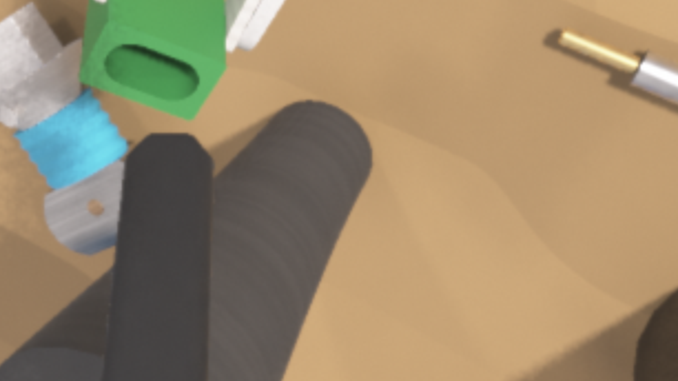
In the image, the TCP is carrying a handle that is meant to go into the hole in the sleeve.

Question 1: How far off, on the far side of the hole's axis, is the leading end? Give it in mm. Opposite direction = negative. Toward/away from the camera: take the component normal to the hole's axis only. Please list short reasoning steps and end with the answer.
Leading end at (170, 141), hole at (152, 73)
Gap along the axis ≈ 15.5 mm
Pushed straight in, it lands at (173, 68)
Its miss has a component of 5.6 px closer to the camera
Scale that way ≈ 5.23 px/mm
Offset = 5.6 / 5.23 = 1.1 mm
So: -1.1
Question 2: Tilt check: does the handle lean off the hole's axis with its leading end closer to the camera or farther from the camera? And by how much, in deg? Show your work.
If it were straight, the handle would be seen about 44° from end-on
It's seen about 47° from end-on
Its tail end leans 47 - 44 = 3° farther from the camera, so its leading end points closer to the camera
So: closer, 3°
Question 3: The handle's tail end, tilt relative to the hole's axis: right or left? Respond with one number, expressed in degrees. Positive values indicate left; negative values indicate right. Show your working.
Leading end at (170, 141)
30 mm back along its center line: (157, 328)
If it were straight, that would be at (164, 319)
The difference has a component of 6.4 px left
At about 8.53 px/mm, that's 6.4 / 8.53 = 0.8 mm
Its tail end leans asin(0.8 / 30) = 2° that way, so its leading end points right
So: +2
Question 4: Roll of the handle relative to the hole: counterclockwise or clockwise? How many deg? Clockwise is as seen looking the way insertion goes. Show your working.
Across its leading end, its midline runs from (144, 140) to (197, 141)
Matched to the hole, that would run from (146, 132) to (194, 149)
So it's rolled about 26° counterclockwise
So: counterclockwise, 26°
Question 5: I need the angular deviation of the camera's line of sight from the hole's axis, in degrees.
40°
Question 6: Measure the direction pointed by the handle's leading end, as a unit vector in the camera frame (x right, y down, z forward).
[0.03, -0.77, 0.64]
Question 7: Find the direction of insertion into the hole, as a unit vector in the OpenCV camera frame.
[0.00, -0.73, 0.69]
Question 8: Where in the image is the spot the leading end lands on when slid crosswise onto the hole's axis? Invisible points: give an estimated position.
(148, 145)
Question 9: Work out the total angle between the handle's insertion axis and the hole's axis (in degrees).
4°
